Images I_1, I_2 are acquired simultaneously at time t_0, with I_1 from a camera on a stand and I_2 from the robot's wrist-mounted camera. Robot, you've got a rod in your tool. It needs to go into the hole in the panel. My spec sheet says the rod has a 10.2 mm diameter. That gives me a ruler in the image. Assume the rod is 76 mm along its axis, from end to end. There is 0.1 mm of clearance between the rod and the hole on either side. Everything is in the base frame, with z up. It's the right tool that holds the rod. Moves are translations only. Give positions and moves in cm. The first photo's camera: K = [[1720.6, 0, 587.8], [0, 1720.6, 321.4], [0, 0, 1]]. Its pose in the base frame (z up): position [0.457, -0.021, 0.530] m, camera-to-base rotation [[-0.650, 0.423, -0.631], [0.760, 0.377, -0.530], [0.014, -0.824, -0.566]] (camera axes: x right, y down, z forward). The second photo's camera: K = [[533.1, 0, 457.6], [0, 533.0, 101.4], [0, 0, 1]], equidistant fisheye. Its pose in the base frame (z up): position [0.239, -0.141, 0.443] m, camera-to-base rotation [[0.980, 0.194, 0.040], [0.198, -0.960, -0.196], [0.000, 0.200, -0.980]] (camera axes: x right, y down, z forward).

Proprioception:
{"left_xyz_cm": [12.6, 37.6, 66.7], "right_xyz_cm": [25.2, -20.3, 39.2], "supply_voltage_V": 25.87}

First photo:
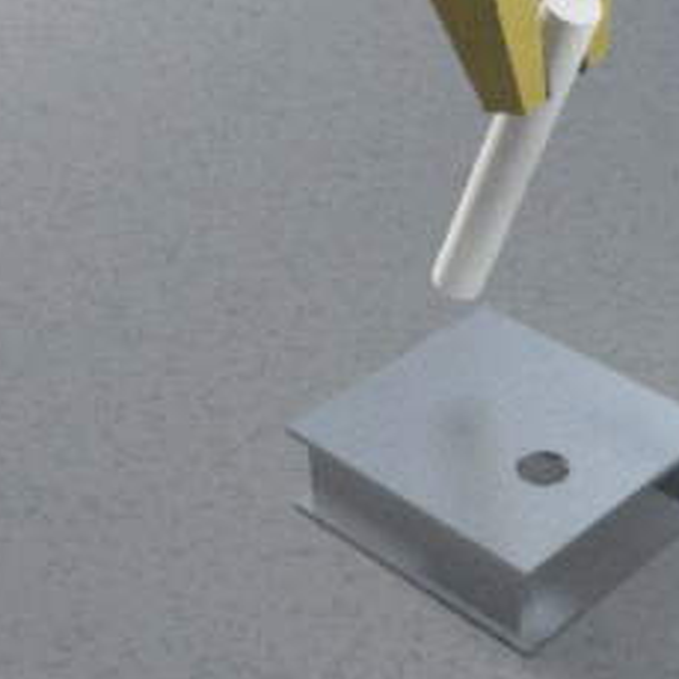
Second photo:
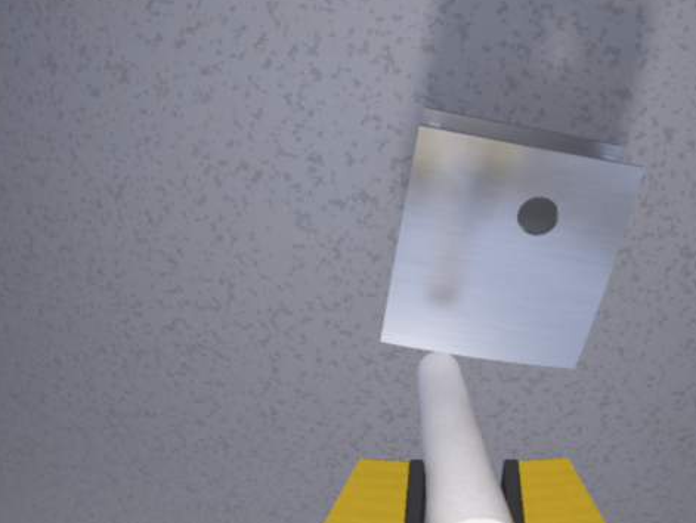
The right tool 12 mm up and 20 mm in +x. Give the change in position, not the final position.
[2.0, 0.0, 1.2]
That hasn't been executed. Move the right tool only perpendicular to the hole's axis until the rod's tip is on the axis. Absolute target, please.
[26.9, -16.4, 39.2]
